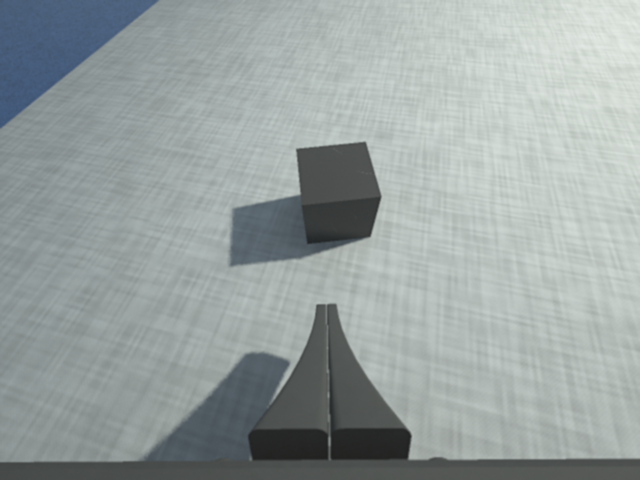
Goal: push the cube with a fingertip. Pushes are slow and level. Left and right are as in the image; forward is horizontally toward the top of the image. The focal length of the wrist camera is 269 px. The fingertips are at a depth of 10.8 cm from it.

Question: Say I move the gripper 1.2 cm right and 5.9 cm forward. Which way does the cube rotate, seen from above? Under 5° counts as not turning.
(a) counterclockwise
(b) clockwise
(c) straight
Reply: a
